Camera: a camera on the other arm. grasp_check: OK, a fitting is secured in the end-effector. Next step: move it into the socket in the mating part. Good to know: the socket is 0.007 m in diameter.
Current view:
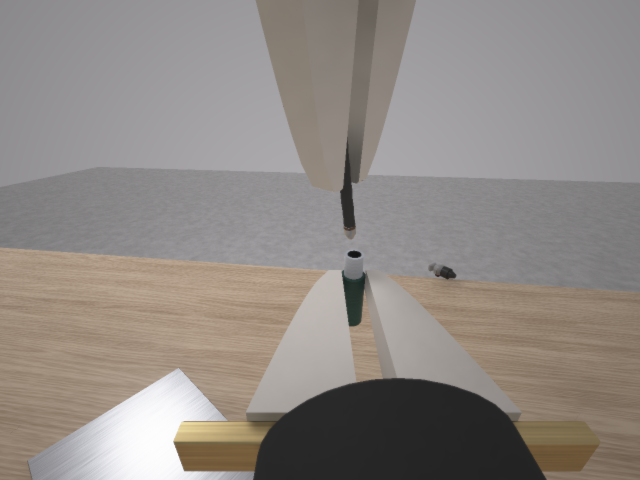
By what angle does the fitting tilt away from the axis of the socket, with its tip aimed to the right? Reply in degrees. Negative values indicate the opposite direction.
7
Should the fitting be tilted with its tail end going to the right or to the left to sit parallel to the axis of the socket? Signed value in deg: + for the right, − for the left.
7
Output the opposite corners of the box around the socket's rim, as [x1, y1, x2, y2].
[347, 250, 361, 258]
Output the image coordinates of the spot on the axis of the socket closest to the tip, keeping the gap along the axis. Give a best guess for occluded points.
(354, 249)
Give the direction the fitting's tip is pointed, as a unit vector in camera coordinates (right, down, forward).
[0.15, 0.78, 0.61]
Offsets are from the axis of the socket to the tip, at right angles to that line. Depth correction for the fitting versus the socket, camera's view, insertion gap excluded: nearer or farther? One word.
nearer
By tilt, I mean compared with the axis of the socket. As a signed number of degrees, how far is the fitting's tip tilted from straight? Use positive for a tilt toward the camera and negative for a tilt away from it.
-11°
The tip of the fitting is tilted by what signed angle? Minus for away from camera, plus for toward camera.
-11°
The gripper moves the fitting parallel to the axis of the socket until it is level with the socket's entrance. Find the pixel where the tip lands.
(350, 242)
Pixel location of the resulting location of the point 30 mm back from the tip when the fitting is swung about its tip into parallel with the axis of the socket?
(353, 182)
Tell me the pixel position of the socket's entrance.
(354, 254)
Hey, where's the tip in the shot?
(350, 237)
